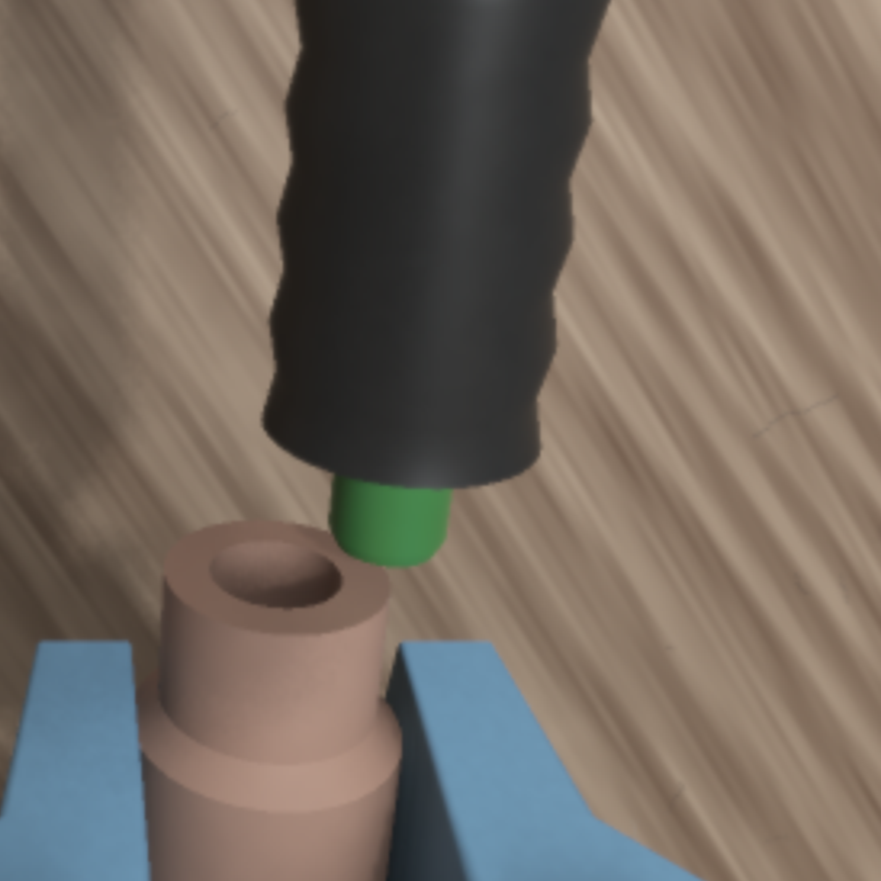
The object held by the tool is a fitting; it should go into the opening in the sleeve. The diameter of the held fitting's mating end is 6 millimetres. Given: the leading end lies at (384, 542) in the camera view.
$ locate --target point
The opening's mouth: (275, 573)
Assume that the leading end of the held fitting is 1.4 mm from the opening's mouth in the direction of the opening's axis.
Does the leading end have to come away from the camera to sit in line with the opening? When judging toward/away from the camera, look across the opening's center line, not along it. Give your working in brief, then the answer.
Leading end at (384, 542), opening at (275, 573)
Gap along the axis ≈ 1.4 mm
Pushed straight in, it lands at (382, 566)
Its miss has a component of 20.8 px away from the camera
Scale that way ≈ 9.51 px/mm
Offset = 20.8 / 9.51 = 2.2 mm
Final answer: No
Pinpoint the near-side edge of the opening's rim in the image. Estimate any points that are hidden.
(269, 607)
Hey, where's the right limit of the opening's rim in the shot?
(342, 582)
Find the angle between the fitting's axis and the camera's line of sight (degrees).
62
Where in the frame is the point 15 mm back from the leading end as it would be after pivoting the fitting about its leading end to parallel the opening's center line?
(415, 268)
